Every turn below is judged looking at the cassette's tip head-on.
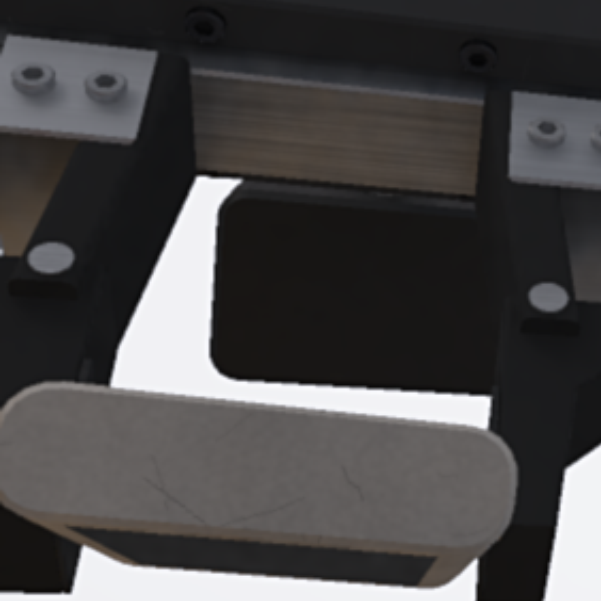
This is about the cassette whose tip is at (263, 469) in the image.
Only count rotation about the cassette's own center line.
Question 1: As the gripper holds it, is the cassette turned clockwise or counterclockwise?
Clockwise
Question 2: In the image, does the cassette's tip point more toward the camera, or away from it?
Toward
